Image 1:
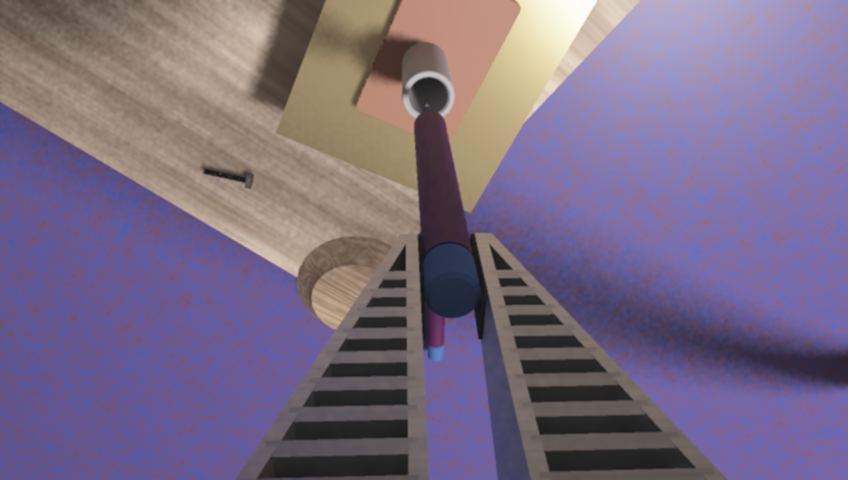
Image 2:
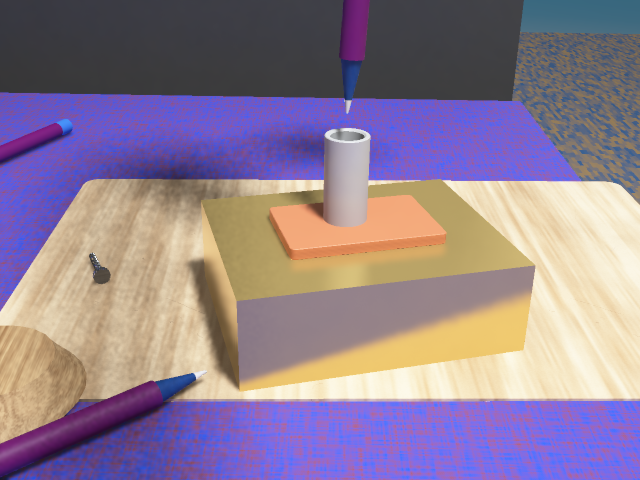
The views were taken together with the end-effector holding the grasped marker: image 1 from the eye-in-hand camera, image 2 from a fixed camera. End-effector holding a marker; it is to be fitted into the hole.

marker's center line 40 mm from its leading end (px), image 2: (354, 29)
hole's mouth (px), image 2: (347, 134)
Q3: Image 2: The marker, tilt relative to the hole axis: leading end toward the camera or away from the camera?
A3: toward
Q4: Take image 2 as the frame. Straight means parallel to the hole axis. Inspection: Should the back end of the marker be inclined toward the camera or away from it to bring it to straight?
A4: The back end should be inclined 3° toward the camera.
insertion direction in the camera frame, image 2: [-0.01, 0.90, 0.43]
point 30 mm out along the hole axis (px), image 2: (349, 74)
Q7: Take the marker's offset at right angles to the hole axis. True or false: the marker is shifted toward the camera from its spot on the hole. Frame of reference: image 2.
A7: False
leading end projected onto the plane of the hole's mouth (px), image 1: (426, 96)
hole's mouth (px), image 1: (428, 97)
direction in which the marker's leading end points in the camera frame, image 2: [-0.07, 0.92, 0.39]
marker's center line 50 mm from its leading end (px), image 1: (432, 148)
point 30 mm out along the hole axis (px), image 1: (431, 124)
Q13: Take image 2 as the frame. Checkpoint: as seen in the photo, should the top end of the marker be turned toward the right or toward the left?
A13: left
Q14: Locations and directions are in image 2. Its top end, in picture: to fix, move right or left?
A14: left
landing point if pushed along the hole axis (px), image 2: (346, 134)
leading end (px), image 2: (347, 113)
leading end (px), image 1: (427, 105)
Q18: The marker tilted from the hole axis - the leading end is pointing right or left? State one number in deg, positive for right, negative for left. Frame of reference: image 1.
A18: -1
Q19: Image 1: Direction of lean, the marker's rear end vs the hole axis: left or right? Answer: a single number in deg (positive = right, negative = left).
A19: +1
